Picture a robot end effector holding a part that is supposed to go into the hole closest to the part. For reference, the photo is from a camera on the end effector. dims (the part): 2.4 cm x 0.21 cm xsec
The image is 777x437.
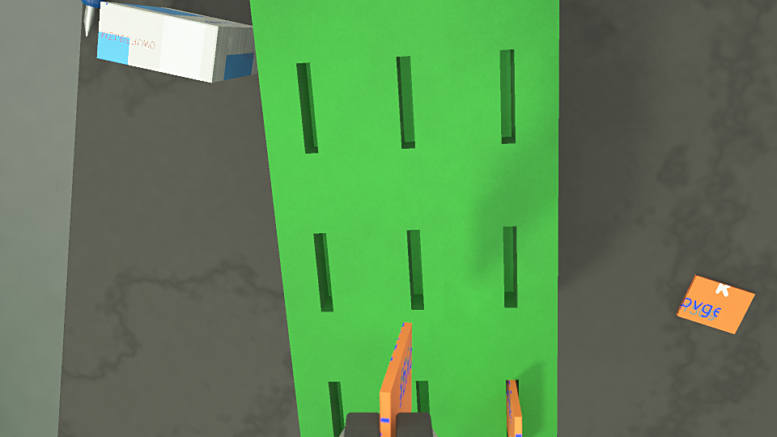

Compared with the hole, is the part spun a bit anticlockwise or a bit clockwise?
clockwise

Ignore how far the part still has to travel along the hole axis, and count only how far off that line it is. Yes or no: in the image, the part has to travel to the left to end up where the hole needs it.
Yes

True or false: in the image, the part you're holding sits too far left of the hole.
False

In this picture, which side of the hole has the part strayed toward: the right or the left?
It has strayed toward the right.

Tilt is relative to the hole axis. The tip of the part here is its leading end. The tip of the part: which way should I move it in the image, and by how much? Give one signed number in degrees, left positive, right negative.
4°

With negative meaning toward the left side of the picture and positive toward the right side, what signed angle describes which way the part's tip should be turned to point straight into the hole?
-4°

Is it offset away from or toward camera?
Away
